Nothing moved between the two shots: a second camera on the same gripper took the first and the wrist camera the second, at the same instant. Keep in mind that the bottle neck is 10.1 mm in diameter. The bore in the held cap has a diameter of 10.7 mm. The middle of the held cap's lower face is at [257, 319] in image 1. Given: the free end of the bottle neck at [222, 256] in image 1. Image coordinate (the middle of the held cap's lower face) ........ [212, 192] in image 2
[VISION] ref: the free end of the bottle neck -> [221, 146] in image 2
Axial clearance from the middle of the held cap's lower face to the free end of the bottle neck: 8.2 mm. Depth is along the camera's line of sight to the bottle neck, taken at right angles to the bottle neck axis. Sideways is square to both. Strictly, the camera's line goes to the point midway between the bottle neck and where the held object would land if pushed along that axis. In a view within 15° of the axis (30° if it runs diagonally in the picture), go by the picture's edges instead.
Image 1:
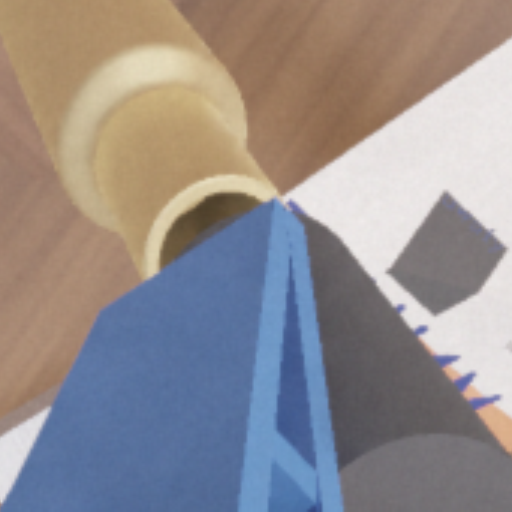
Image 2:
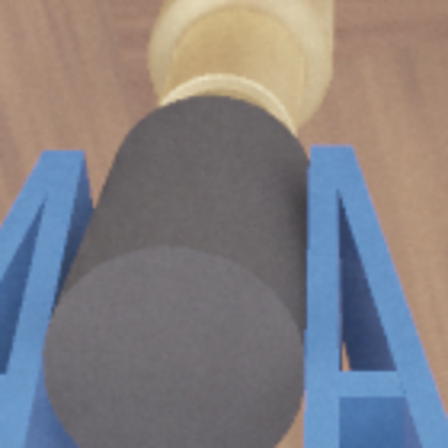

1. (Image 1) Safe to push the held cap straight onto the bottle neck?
Yes. It's lined up and straight, so slide it straight on.
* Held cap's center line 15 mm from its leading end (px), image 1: [341, 462]
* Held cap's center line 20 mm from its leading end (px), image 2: [182, 329]
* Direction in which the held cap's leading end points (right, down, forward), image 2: [0.07, -0.32, 0.95]
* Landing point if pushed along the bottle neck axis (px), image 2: [221, 148]
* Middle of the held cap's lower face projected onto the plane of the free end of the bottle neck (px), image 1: [220, 258]
